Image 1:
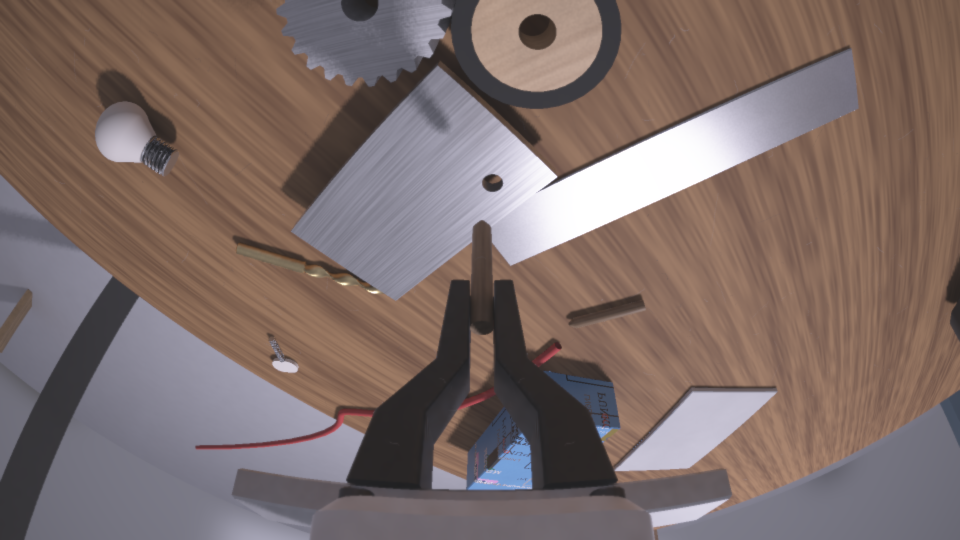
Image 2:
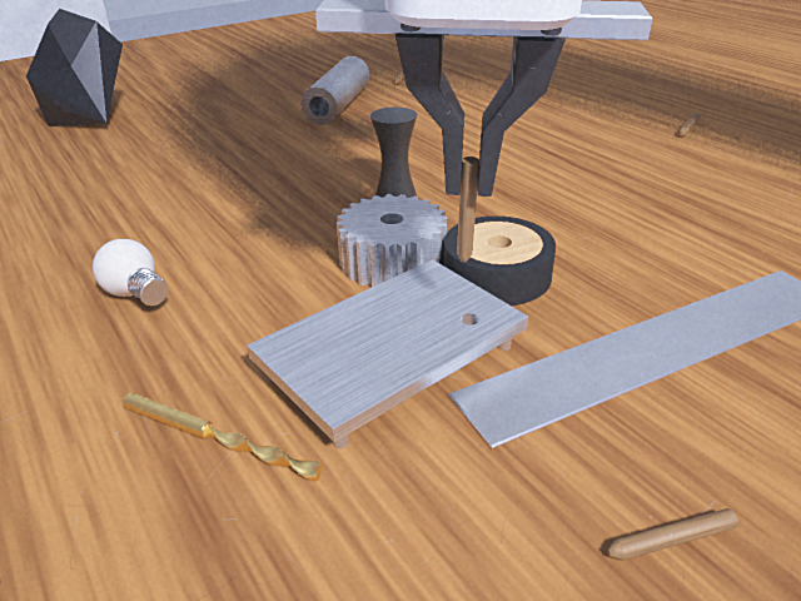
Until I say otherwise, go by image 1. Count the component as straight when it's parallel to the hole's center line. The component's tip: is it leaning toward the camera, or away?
toward
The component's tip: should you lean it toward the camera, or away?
away
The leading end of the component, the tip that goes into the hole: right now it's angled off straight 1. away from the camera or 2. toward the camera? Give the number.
2
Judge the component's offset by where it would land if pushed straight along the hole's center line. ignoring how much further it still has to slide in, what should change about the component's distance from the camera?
make it farther
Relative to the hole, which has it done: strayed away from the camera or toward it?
toward
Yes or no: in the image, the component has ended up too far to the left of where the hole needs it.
Yes
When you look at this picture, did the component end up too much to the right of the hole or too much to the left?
left
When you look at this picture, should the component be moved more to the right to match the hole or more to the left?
right
